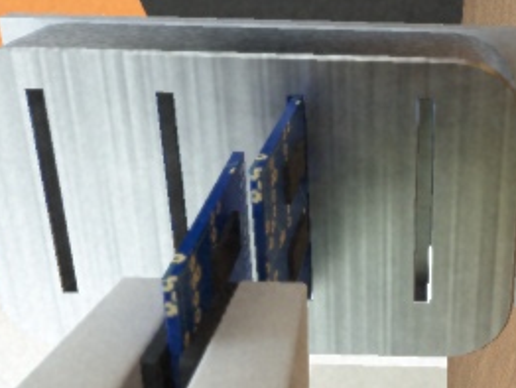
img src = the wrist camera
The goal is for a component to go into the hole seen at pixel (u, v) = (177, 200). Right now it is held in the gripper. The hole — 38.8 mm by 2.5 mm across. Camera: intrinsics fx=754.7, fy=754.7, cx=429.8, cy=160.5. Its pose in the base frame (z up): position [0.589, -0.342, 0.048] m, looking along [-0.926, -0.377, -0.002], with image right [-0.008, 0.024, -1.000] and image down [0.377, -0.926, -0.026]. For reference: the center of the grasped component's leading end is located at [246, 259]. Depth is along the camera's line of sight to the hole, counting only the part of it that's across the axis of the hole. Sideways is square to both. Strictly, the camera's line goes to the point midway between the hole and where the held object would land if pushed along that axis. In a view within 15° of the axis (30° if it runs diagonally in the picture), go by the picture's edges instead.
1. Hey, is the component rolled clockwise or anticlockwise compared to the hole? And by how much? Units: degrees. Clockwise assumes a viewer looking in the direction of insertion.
Clockwise, 1 degree
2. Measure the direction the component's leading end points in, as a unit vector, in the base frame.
[-1.00, 0.02, 0.03]
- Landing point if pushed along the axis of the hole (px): [263, 223]
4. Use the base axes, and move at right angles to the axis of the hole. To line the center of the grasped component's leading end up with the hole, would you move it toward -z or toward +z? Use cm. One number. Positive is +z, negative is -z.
+1.48
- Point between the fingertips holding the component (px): [218, 350]
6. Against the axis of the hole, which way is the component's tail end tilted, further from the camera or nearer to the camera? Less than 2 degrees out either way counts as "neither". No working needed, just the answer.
neither
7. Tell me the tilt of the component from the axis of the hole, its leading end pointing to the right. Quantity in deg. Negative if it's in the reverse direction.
-2
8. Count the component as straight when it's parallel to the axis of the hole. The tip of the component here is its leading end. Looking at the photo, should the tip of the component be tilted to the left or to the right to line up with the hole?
To the right.
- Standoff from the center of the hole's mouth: 1.26 cm
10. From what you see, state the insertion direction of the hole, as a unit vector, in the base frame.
[-1.00, 0.00, 0.00]
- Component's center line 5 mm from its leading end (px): [240, 276]
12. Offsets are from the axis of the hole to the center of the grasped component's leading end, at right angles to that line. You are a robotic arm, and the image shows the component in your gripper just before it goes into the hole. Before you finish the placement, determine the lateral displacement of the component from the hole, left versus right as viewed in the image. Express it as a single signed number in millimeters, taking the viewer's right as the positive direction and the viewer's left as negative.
+14.8 mm
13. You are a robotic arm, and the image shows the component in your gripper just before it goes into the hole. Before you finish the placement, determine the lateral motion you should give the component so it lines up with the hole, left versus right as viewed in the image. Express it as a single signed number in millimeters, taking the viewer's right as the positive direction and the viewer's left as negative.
-14.8 mm
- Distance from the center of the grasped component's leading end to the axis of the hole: 1.54 cm
